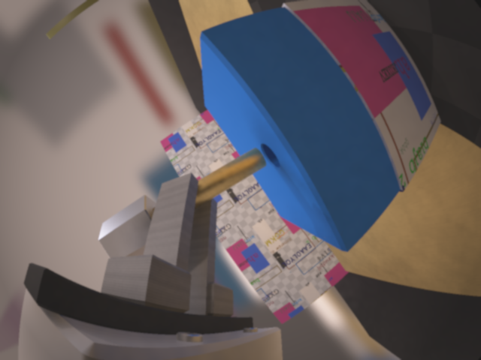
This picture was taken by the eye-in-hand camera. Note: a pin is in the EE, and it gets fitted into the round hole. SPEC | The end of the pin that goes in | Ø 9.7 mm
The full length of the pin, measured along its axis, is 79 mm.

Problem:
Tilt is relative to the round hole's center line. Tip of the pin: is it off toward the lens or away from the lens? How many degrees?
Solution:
Away from the lens, 3.7°
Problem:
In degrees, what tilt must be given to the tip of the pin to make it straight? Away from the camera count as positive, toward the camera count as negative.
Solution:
-3.7°
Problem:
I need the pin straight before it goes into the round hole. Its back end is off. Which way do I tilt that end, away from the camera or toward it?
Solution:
Away from the camera.
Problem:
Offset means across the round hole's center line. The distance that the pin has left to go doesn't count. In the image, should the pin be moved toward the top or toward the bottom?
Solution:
Bottom
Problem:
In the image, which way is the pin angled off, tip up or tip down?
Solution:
Tip down
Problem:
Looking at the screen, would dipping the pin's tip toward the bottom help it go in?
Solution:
No
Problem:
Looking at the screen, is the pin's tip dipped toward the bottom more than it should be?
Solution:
Yes
